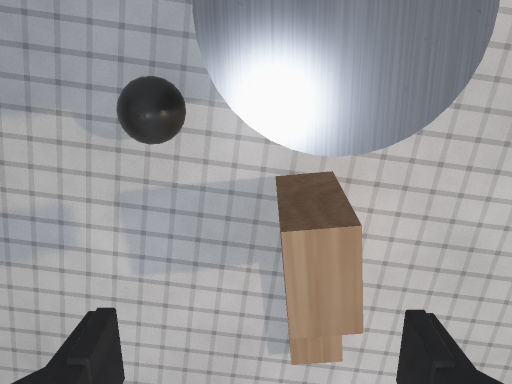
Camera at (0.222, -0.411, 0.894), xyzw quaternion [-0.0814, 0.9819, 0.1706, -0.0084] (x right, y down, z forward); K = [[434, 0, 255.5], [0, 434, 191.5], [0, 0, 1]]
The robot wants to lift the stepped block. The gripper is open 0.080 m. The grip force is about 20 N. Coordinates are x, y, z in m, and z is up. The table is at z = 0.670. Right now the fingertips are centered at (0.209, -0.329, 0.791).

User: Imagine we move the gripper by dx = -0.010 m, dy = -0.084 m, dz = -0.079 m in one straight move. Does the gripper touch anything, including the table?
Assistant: Yes.

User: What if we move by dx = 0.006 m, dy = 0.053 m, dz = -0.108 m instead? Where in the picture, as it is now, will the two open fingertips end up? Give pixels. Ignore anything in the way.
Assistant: (163, 290) and (305, 291)

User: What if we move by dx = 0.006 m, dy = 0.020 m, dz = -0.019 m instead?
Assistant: (117, 351) and (350, 352)

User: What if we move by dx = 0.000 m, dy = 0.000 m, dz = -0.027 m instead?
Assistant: (144, 292) and (376, 294)

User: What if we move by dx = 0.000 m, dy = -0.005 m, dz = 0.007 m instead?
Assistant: (114, 347) and (413, 350)

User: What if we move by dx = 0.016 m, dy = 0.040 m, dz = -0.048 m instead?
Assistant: (112, 339) and (302, 341)

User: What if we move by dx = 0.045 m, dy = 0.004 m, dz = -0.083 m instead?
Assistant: (78, 218) and (249, 218)

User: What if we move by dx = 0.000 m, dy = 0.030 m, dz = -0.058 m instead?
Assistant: (157, 312) and (340, 313)
